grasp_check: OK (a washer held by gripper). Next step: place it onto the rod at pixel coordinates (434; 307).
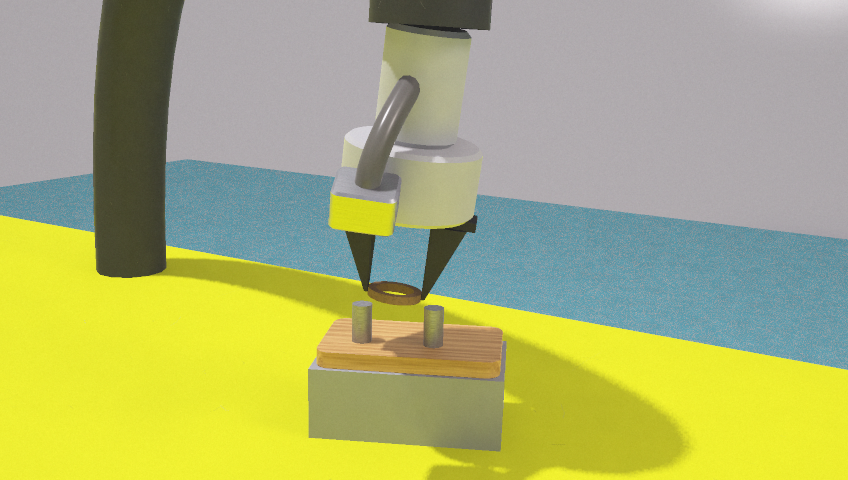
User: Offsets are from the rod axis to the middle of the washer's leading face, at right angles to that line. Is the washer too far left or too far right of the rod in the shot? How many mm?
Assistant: Left, 24.7 mm

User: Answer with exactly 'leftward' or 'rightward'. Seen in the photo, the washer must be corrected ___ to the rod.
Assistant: rightward

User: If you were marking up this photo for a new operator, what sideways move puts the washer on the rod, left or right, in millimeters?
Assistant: Right, 24.7 mm

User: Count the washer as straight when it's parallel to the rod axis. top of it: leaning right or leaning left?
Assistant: right

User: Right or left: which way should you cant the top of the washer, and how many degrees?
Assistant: Left, 7 degrees
